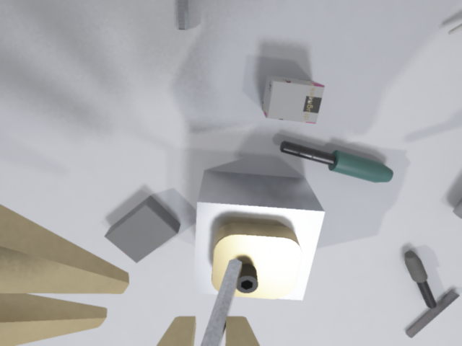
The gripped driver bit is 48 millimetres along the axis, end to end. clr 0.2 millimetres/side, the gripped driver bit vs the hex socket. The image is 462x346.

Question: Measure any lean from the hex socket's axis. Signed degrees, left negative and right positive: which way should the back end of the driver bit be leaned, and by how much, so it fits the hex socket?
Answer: +13°
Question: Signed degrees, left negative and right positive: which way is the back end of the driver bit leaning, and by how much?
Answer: -13°
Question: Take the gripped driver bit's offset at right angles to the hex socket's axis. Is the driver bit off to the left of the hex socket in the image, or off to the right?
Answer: It's off to the left.
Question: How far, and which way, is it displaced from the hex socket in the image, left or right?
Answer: 4 mm left
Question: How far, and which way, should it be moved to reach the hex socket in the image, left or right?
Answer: 4 mm right
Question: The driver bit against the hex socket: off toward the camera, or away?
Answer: toward the camera
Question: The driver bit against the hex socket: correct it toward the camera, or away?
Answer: away
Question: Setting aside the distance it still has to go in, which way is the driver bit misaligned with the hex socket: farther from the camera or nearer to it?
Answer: Nearer
